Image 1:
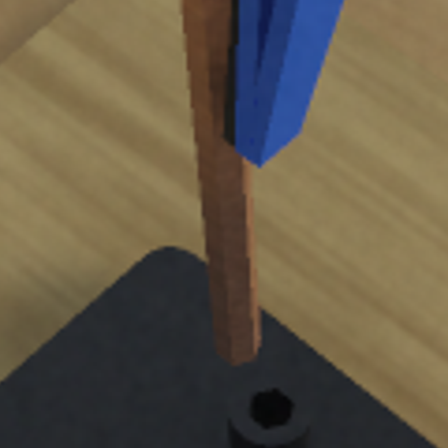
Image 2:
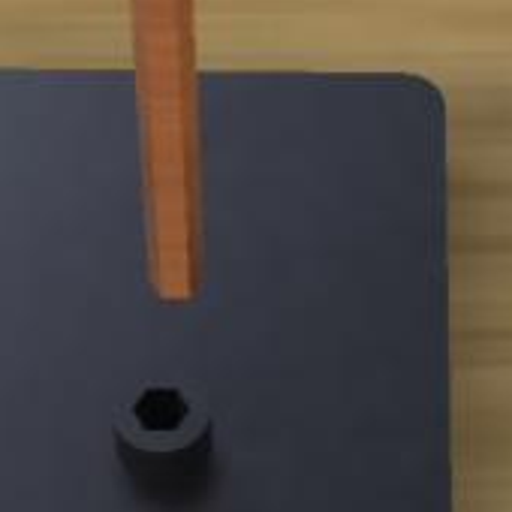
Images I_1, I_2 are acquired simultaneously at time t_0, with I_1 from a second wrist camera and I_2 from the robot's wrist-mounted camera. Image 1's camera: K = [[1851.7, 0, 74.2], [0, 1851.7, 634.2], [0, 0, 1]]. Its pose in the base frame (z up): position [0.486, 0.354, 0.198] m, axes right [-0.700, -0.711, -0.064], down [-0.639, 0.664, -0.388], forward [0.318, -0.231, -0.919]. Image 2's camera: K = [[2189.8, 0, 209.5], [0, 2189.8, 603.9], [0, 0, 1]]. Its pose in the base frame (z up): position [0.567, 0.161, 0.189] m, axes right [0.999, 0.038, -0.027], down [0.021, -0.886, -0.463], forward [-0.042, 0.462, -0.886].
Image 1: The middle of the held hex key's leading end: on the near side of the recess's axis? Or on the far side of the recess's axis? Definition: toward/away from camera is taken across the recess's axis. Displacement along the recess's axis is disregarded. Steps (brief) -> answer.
Image 1: tip at [238, 347], recess at [270, 408]
Image 2: tip at [176, 281], recess at [161, 409]
Let g be the gap along the axis, d the offset away from image 1's camera, and s the offset to the right in image 1
s ≈ -3.9 mm
In image 1 it looks 6.3 mm out along the axis: 0.5 g + 0.87 d + 0.02 s = 6.3
In image 2 it looks 11.2 mm out along the axis: 0.54 g - 0.7 d - 0.47 s = 11.2
Solving: g = 15.4 mm, d = -1.5 mm
So: Near side

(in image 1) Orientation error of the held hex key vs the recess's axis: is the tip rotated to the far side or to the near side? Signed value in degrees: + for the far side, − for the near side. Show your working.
Tip at [238, 347]
50 mm back along its center line: [215, 47]
If it were straight, that would be at [249, 19]
The difference has a component of 27.7 px to the near side
At about 9.88 px/mm, that's 27.7 / 9.88 = 2.8 mm
Its top leans asin(2.8 / 50) = 3° that way, so its tip points to the far side
So: 3
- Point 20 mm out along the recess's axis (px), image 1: [277, 312]
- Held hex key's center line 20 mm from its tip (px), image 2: [168, 121]
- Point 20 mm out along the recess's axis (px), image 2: [150, 284]
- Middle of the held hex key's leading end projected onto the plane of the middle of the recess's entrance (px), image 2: [183, 377]
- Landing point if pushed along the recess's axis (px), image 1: [235, 419]
